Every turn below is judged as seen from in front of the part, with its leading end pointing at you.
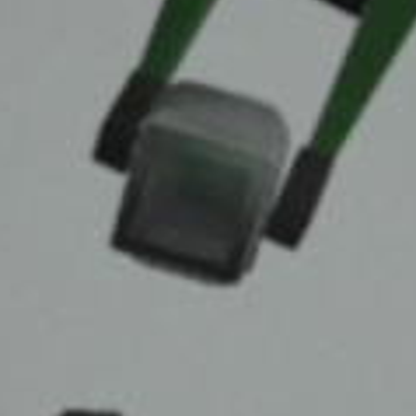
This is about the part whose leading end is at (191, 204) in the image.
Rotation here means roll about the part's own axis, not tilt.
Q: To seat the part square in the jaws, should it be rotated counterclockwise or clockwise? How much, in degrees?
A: Clockwise, 7.6 degrees
